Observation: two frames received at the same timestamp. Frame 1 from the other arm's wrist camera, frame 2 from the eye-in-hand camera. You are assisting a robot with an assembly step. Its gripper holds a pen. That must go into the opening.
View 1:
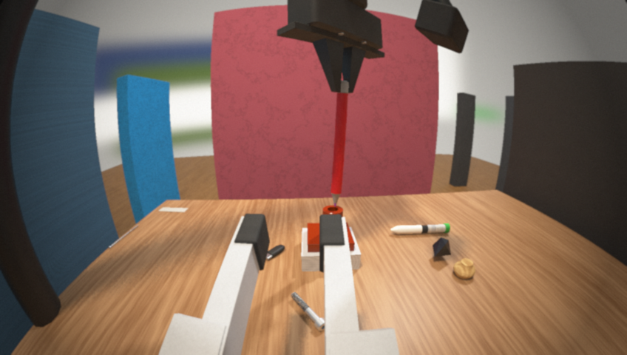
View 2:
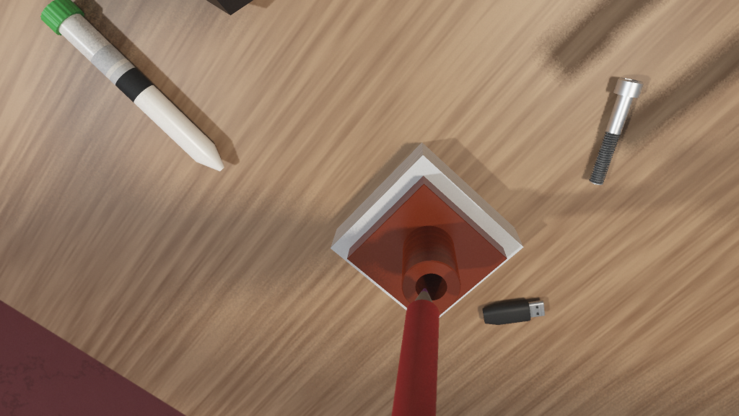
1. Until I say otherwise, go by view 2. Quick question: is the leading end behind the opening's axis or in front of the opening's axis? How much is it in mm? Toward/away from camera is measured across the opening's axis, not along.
0.8 mm in front
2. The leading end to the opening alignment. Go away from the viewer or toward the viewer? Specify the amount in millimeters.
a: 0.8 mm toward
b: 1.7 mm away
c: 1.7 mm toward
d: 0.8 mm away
d
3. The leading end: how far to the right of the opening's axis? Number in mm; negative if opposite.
-2.2
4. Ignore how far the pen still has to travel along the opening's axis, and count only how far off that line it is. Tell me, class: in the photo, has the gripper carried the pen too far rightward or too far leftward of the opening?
It has carried it too far leftward.
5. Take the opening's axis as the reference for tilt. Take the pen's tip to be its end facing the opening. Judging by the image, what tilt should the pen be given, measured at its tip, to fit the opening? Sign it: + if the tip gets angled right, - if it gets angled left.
-4.1°
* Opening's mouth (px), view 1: (332, 209)
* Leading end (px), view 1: (335, 206)
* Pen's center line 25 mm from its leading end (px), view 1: (336, 181)
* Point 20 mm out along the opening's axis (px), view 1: (333, 189)
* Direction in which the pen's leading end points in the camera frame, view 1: [-0.05, 0.97, 0.24]
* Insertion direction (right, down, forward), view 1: [0.00, 0.96, 0.29]
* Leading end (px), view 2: (424, 289)
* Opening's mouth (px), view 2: (431, 287)
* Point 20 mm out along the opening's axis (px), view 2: (433, 322)
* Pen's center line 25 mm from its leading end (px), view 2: (420, 335)
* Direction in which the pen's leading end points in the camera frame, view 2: [0.14, -0.38, 0.92]
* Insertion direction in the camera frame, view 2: [0.07, -0.38, 0.92]
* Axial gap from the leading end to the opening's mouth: 2.5 mm
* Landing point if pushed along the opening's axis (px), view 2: (424, 285)
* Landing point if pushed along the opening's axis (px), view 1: (334, 208)
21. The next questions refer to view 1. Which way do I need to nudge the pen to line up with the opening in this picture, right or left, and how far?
Left, 1.9 mm
